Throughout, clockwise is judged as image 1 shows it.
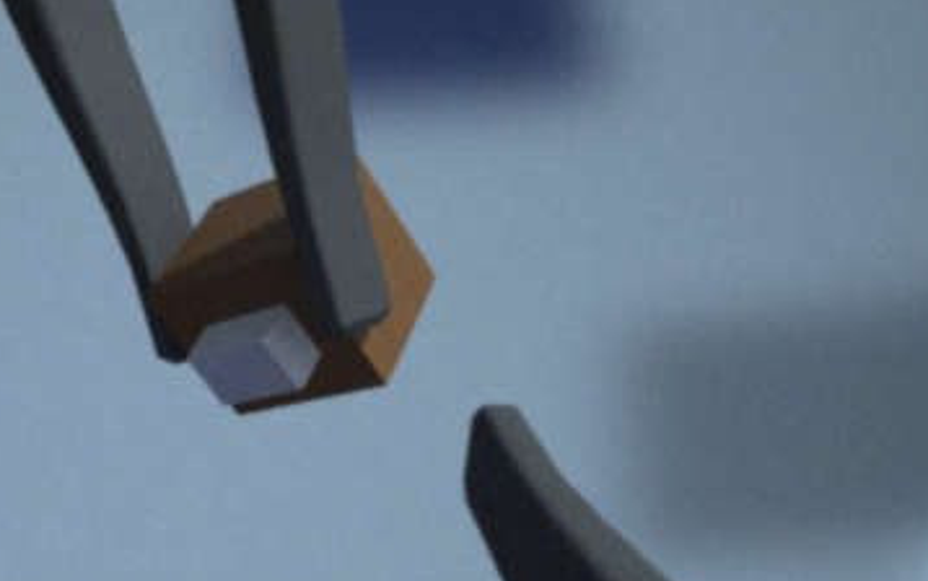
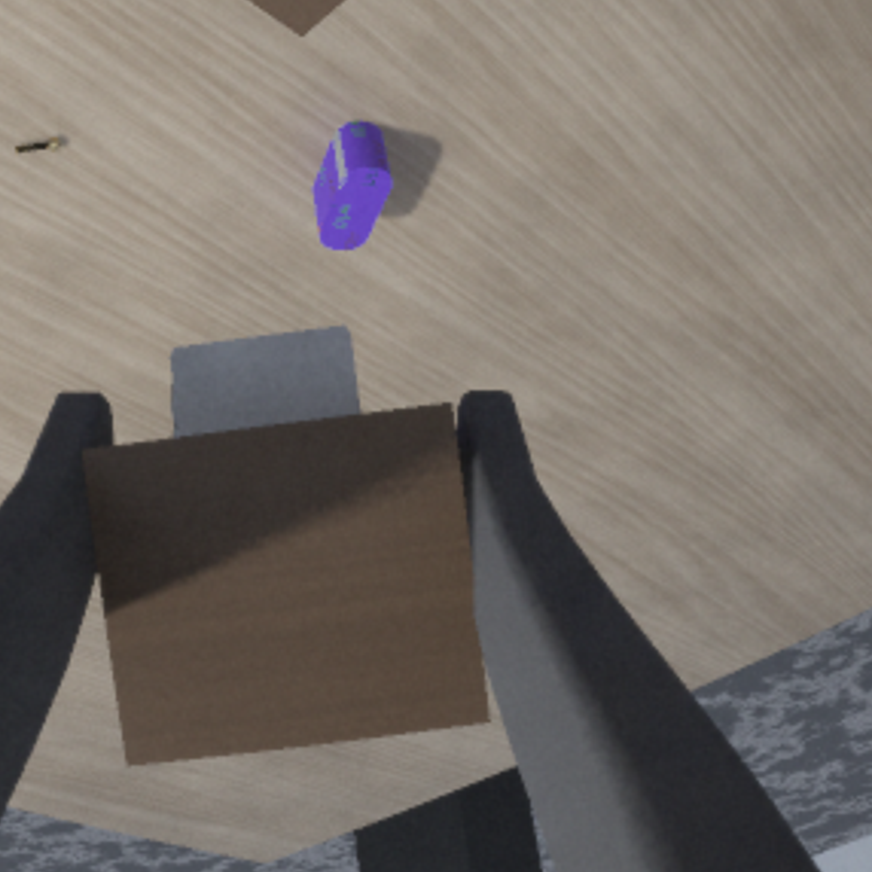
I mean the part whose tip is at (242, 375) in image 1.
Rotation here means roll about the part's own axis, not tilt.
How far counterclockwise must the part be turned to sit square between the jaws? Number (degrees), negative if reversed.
0.0

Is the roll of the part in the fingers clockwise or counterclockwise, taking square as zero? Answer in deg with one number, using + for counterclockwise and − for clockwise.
0.0
